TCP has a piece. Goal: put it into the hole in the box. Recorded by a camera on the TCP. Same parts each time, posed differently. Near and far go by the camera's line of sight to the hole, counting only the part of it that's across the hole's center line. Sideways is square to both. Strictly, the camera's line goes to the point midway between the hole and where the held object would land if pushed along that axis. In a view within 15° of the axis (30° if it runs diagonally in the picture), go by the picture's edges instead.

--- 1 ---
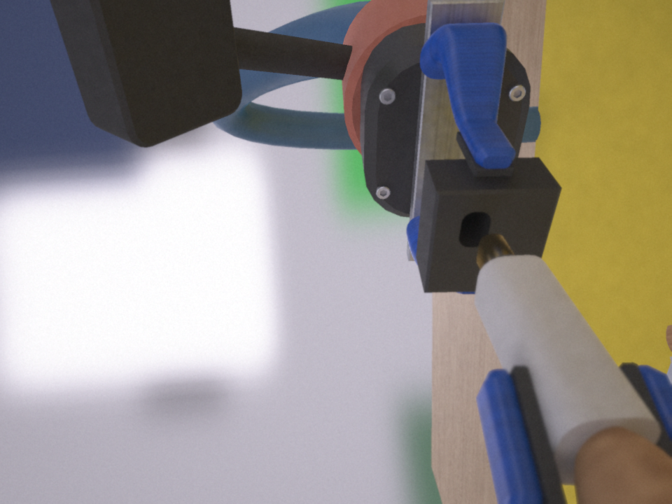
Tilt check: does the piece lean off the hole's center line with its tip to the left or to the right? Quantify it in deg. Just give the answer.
3.5° left
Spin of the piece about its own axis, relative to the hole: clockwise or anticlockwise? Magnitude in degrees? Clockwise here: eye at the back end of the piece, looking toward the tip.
0.4° anticlockwise
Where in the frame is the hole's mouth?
(474, 230)
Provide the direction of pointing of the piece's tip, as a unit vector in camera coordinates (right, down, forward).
[-0.04, -0.55, 0.83]
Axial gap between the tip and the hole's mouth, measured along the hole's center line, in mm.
8.0 mm

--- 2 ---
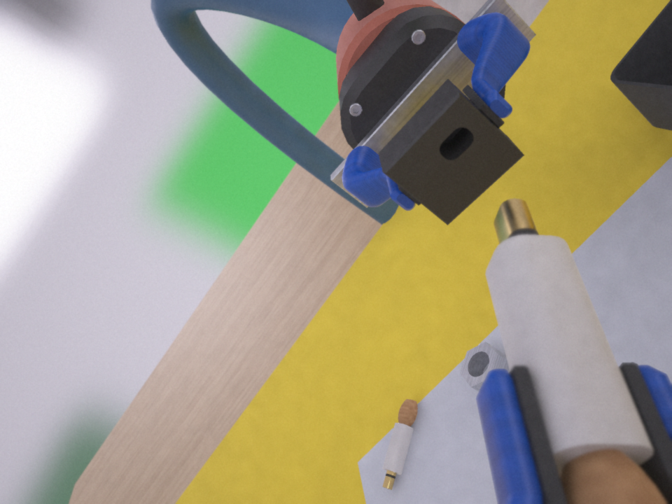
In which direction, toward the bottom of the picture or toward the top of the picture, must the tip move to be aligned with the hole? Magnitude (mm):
1.2 mm down
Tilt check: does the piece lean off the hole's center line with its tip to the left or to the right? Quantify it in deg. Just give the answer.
0.8° right
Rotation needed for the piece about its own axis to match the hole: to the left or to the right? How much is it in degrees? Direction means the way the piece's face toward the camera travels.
37.0° right
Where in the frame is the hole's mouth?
(456, 144)
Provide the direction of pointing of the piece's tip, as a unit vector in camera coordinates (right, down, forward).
[0.01, -0.75, 0.67]
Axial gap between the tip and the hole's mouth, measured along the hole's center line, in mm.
44.7 mm

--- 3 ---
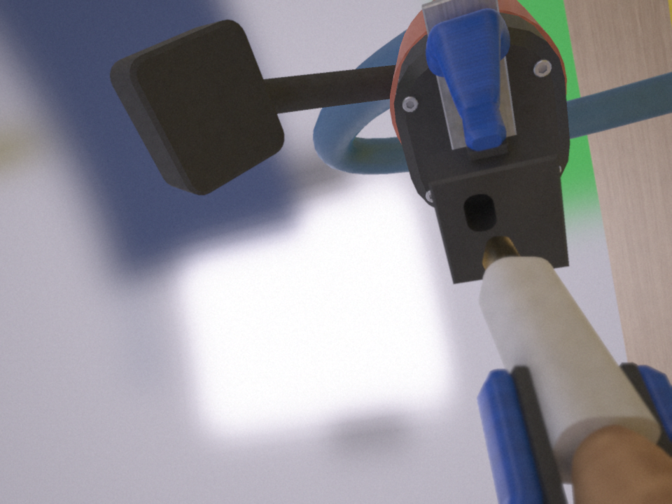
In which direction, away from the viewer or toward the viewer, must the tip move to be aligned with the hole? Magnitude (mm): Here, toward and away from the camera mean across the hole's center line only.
5.0 mm toward
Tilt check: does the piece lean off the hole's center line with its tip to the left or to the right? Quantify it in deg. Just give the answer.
9.9° left
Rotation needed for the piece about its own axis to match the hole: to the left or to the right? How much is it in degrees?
18.6° left
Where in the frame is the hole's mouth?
(480, 213)
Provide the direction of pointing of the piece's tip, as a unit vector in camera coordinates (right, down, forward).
[-0.01, -0.54, 0.84]
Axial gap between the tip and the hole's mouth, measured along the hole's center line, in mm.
9.6 mm

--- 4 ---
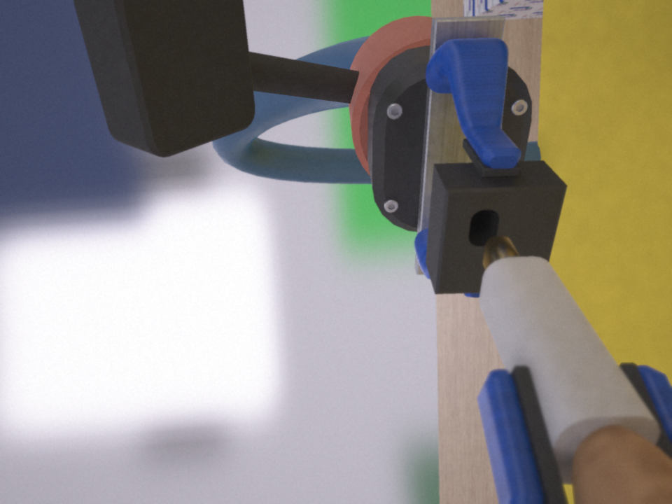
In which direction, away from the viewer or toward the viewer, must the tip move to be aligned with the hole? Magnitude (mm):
0.0 mm
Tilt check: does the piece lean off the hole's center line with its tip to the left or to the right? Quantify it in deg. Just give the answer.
0.0°
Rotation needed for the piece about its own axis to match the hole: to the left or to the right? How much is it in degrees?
0.0°
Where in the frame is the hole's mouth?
(483, 228)
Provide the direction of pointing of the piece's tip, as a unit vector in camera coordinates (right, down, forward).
[-0.01, -0.54, 0.84]
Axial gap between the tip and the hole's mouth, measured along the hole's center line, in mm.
10.8 mm

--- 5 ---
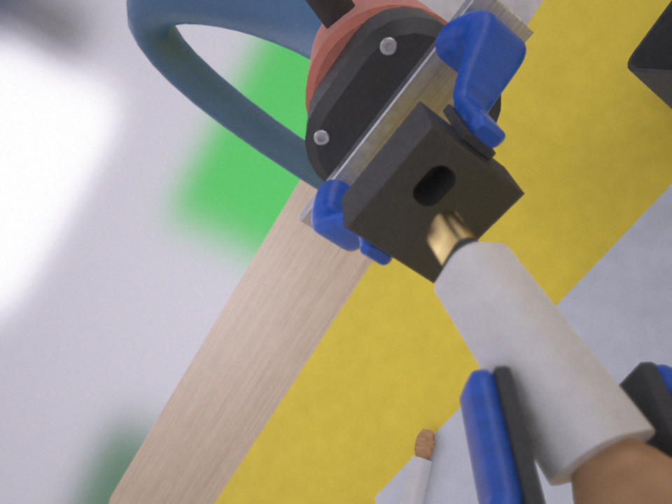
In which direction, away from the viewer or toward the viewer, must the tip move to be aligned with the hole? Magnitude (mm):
4.6 mm toward
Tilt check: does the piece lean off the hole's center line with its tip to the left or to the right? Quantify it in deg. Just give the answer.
10.0° left
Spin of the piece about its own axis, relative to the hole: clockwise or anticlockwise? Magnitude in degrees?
18.6° anticlockwise
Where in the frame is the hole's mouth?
(434, 186)
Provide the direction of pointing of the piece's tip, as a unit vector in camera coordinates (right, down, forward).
[-0.30, -0.68, 0.67]
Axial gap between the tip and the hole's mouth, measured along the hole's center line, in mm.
9.2 mm

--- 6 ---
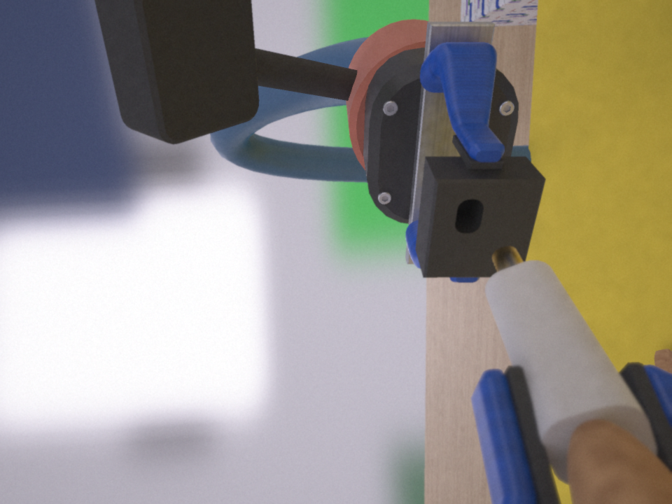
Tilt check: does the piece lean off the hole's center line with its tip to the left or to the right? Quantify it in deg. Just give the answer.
1.2° right
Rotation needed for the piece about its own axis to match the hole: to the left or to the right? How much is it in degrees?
27.0° right
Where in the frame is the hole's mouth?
(469, 216)
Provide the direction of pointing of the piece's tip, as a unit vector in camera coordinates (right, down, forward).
[0.06, -0.48, 0.88]
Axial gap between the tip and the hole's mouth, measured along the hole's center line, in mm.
22.2 mm

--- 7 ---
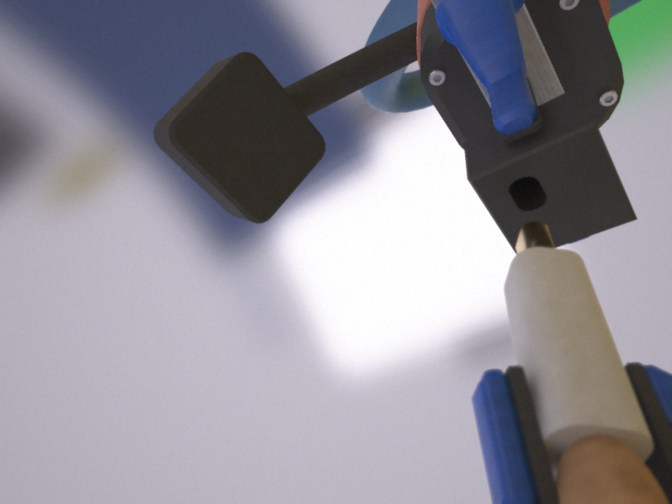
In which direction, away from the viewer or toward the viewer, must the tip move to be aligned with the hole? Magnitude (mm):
2.4 mm toward
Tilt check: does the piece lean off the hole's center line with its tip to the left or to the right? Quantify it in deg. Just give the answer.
1.7° left
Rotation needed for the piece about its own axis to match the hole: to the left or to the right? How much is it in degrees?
36.5° left
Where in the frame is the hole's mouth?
(527, 194)
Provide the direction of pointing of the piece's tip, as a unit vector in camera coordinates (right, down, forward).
[0.14, -0.62, 0.77]
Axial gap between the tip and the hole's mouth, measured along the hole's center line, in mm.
11.8 mm

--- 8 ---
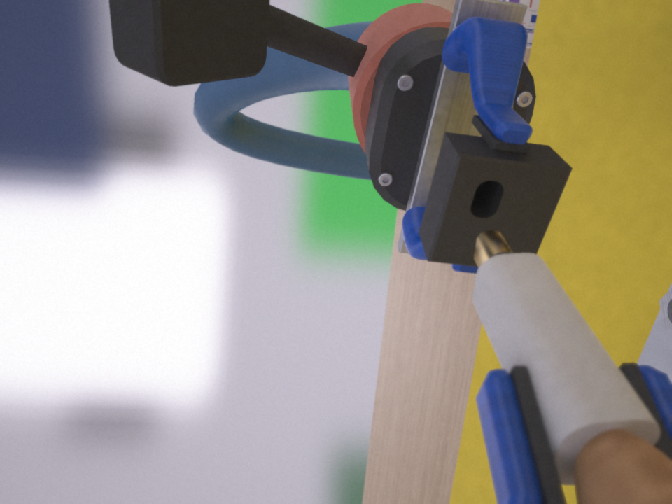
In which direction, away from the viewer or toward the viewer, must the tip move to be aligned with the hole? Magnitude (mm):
0.8 mm toward
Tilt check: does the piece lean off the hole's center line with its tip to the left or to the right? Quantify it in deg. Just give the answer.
1.3° left
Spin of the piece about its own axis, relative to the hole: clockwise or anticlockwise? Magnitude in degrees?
9.3° anticlockwise
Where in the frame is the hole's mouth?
(486, 199)
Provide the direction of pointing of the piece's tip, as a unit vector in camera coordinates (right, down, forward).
[-0.06, -0.57, 0.82]
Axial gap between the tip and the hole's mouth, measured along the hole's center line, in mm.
16.3 mm
